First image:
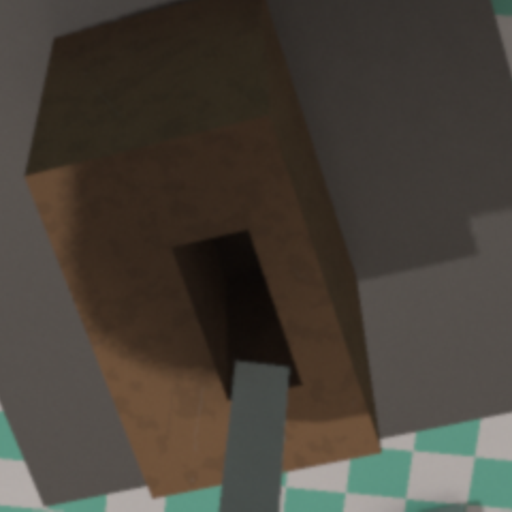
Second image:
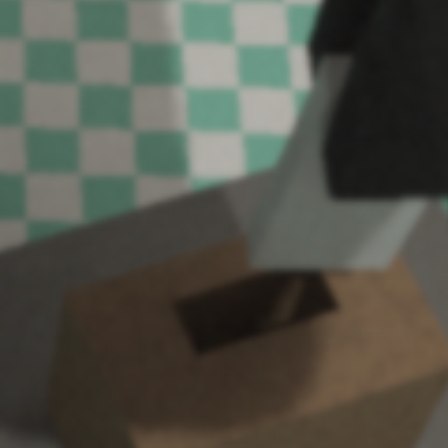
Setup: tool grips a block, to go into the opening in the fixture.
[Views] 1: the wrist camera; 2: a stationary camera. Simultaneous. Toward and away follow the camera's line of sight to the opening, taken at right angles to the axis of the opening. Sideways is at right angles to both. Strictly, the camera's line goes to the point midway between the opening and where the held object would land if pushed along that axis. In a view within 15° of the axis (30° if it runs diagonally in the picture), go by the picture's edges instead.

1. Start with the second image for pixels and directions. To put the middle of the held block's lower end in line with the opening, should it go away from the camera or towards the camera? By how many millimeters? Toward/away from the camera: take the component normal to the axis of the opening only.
towards, 4.6 mm

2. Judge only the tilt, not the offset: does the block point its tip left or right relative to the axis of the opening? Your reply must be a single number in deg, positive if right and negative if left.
-3

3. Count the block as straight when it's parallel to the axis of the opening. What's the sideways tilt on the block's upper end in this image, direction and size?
Right, 3°

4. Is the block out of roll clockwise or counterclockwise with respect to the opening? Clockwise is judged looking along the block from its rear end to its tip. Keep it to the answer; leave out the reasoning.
clockwise

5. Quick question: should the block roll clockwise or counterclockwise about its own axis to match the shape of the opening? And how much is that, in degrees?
counterclockwise, 19 deg

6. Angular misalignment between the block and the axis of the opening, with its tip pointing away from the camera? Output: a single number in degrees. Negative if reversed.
4
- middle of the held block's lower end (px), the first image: [258, 431]
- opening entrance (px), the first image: [237, 317]
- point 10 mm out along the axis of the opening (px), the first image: [239, 377]
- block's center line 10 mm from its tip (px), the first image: [252, 502]
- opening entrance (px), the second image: [255, 305]
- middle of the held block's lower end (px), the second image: [315, 250]
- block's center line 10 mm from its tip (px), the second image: [334, 215]
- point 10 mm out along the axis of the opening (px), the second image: [268, 267]
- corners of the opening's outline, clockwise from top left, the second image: [170, 301], [313, 256], [341, 309], [196, 356]
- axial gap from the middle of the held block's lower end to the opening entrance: 10.6 mm
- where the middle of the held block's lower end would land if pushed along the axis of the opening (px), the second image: [300, 290]
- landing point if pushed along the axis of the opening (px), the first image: [256, 365]
